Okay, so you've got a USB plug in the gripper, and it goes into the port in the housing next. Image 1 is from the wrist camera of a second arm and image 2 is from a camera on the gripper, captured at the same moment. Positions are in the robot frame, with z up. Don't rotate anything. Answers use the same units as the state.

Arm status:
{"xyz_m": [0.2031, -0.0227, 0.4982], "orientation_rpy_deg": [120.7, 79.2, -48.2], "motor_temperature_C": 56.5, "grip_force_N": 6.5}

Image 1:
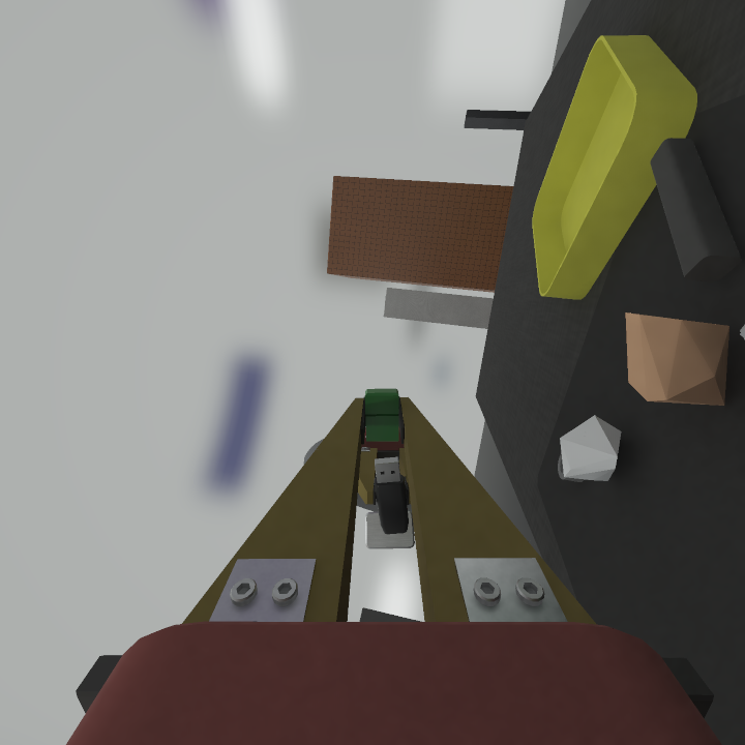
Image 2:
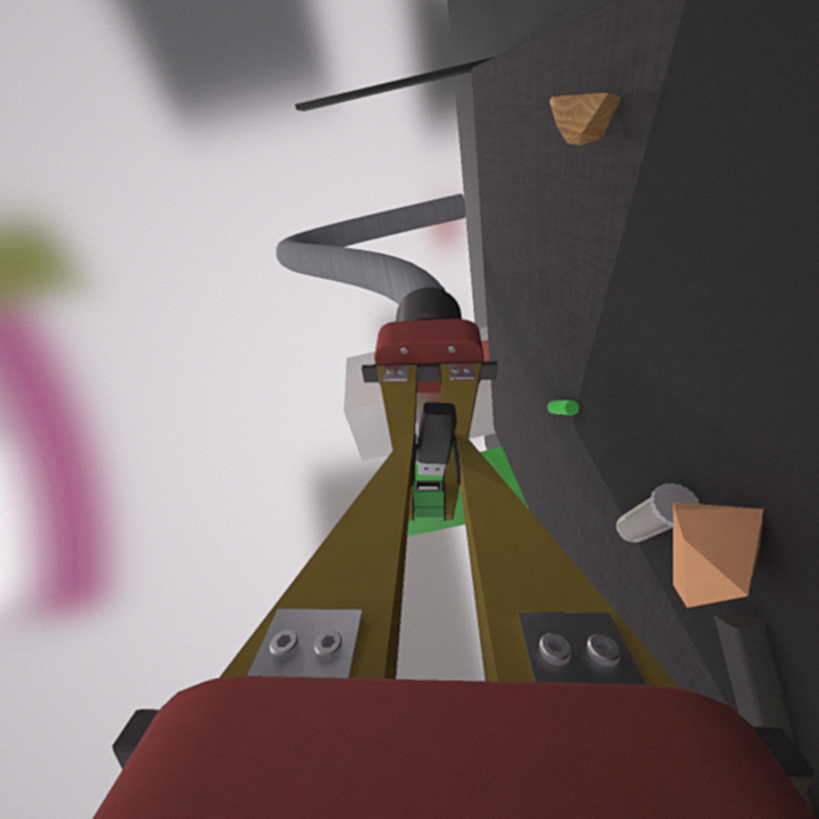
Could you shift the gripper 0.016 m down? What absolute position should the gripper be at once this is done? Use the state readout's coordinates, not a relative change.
[0.2031, -0.0227, 0.4822]
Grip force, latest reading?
6.5 N
